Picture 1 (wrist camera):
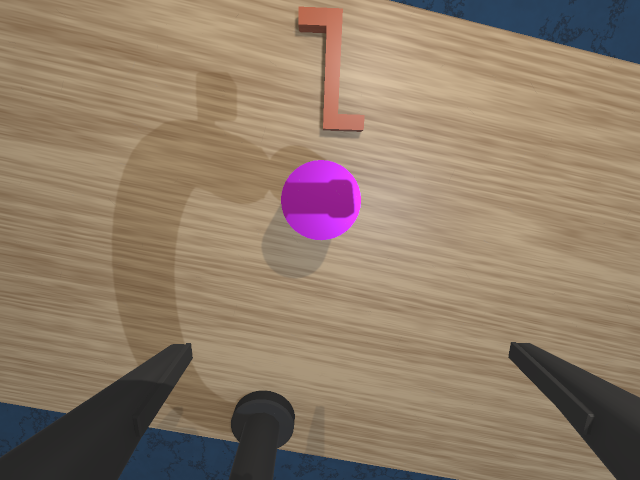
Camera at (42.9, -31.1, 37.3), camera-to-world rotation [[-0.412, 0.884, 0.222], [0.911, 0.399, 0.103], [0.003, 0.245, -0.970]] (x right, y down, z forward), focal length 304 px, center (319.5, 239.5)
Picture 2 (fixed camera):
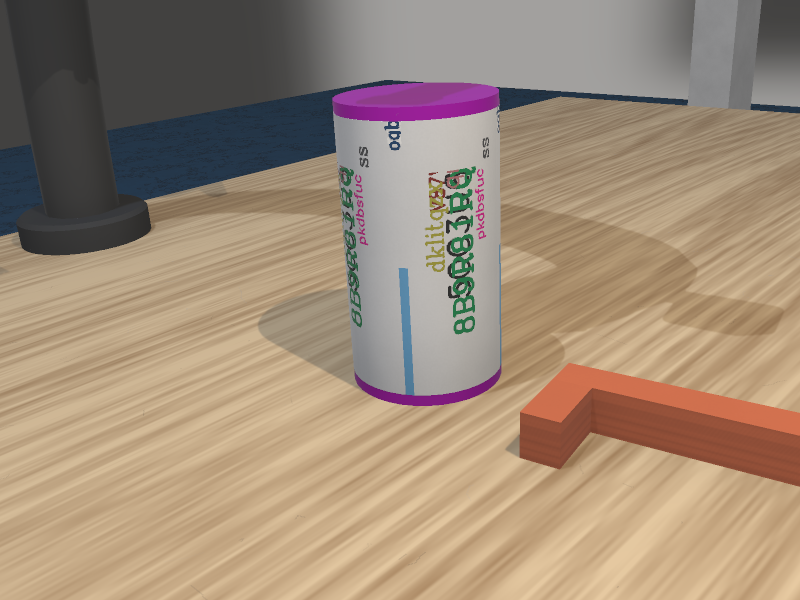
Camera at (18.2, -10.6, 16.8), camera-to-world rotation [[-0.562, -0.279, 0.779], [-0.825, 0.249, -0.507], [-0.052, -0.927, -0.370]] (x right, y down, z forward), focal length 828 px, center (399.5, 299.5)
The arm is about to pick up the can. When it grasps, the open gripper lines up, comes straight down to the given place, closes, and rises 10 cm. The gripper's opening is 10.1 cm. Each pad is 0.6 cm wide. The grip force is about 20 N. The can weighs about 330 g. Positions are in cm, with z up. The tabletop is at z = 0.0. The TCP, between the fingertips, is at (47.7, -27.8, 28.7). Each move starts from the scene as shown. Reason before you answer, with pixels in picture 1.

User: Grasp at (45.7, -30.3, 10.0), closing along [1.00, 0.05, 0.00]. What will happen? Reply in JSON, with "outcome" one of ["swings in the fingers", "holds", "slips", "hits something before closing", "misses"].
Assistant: Open fingertips: (294, 247) and (335, 142)
Their height above the table: 10.0 cm
Way in: clear.
The fingers overlap it by 2.2 cm from their tips.
Width at the pads: 6.5 cm
Once gripped, the pads press on it about 5° from head-on.
Weight: about 330 g
Center of mass: (320, 194), 0.6 cm horizontally from the middle of where it's gripped
The pads can hold that.
Answer: {"outcome": "holds"}

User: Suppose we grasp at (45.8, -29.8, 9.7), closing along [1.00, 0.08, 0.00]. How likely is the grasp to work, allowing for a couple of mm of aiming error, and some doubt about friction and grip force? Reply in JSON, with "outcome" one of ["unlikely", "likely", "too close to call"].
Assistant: Open fingertips: (300, 250) and (338, 145)
Their height above the table: 9.7 cm
Way in: clear.
The fingers overlap it by 2.5 cm from their tips.
Width at the pads: 6.5 cm
Once gripped, the pads press on it head-on.
Weight: about 330 g
Center of mass: (320, 194), 0.1 cm horizontally from the middle of where it's gripped
The pads can hold that.
Answer: {"outcome": "likely"}

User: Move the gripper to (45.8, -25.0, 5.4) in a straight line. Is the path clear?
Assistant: Path of the gripper's tip: (350, 349) to (359, 213)
Height above the table: 28.7 cm to 5.4 cm
After 16.8 cm, a finger hits the can at (297, 231).
Answer: No

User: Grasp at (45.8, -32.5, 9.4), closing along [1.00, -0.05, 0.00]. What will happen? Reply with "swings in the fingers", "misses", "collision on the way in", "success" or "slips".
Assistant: Open fingertips: (267, 235) and (317, 134)
Their height above the table: 9.4 cm
Way in: clear.
The fingers overlap it by 2.8 cm from their tips.
They meet a corner or a slope.
That's too steep for friction to hold.
Answer: slips

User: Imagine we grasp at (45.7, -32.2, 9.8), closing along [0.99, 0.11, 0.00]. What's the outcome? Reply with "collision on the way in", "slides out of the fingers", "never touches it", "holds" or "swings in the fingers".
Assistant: Open fingertips: (279, 240) and (311, 131)
Their height above the table: 9.8 cm
Way in: clear.
The fingers overlap it by 2.4 cm from their tips.
They meet a corner or a slope.
That's too steep for friction to hold.
Answer: slides out of the fingers

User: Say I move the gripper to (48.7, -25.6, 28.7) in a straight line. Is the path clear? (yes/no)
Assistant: Path of the gripper's tip: (350, 349) to (396, 398)
Height above the table: 28.7 cm to 28.7 cm
Nothing is in the way.
Answer: yes
